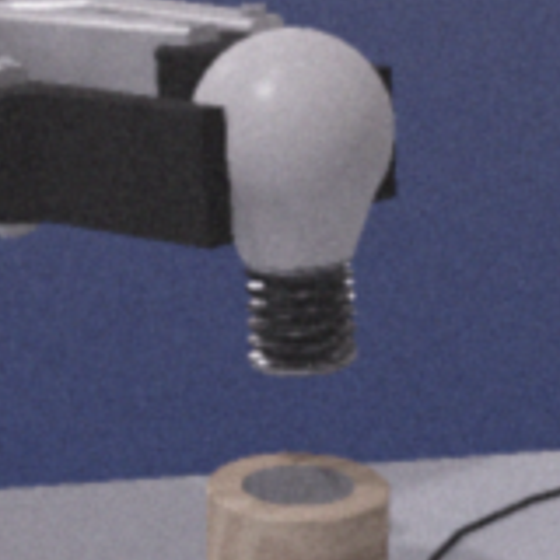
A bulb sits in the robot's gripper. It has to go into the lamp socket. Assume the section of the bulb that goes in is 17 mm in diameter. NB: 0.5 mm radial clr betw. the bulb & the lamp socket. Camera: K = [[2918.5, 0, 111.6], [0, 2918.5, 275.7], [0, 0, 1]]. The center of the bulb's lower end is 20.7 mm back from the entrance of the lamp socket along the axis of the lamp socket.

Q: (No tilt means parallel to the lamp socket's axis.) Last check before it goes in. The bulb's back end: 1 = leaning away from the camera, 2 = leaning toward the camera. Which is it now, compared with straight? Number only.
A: 1

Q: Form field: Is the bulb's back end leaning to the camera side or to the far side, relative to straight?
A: The back end leans 3° to the far side.

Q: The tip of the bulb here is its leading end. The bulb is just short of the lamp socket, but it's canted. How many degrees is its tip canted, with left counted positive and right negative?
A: -4°

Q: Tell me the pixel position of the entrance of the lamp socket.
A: (298, 485)

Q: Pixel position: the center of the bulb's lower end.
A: (303, 362)

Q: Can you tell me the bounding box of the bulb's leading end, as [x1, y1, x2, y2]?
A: [253, 348, 353, 376]

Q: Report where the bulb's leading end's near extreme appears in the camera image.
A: (303, 376)

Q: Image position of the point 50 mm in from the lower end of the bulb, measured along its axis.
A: (286, 40)

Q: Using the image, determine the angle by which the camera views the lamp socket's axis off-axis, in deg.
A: 69 degrees

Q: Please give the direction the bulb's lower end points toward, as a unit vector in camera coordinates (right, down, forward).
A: [0.07, 0.97, 0.24]

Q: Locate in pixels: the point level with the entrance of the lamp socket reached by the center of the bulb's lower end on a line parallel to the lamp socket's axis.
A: (301, 488)

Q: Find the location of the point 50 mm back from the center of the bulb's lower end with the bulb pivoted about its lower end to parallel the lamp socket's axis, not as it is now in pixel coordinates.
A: (308, 43)

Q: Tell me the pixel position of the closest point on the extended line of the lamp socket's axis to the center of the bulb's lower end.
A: (300, 359)
